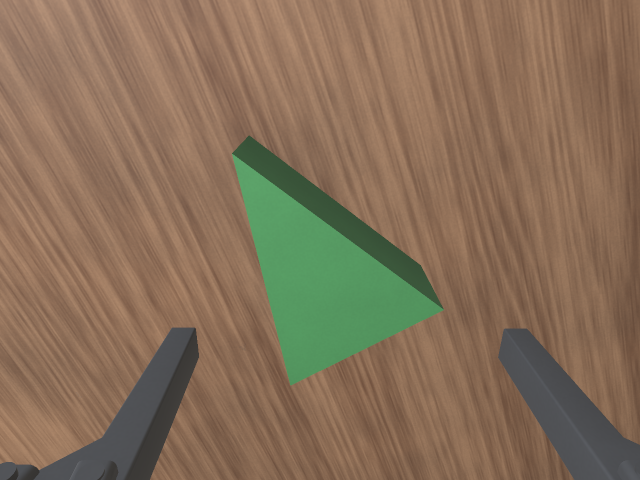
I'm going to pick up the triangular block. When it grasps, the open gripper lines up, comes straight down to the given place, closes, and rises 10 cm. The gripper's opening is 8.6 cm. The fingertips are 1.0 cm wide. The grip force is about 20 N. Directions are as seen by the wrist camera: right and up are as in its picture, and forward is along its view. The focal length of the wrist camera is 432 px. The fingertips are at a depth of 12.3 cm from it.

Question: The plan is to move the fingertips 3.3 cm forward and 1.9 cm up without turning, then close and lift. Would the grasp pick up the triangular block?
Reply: Yes.

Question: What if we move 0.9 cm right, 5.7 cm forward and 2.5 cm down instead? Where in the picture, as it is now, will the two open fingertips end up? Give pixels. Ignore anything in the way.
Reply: (259, 369) and (465, 370)

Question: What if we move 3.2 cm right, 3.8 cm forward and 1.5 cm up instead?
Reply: (314, 277) and (545, 278)

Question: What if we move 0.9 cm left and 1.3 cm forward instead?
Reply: (182, 332) and (455, 333)

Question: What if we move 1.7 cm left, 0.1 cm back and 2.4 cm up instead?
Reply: (136, 256) and (442, 258)
